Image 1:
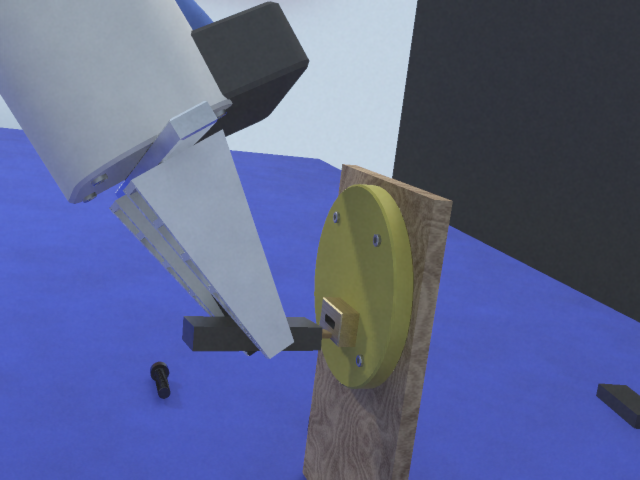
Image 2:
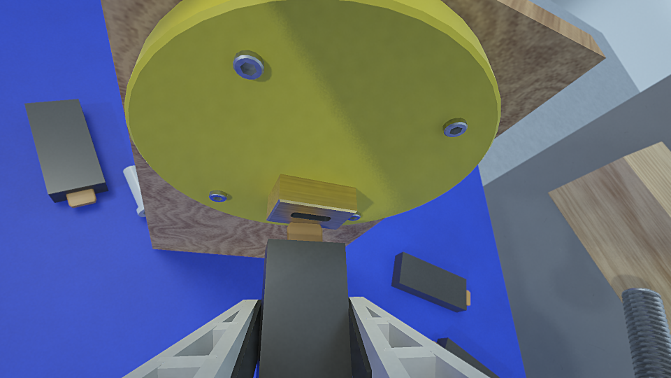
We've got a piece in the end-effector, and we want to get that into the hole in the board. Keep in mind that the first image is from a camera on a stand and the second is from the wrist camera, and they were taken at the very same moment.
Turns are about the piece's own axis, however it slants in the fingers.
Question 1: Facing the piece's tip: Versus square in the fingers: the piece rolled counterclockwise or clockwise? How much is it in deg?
Counterclockwise, 11 degrees
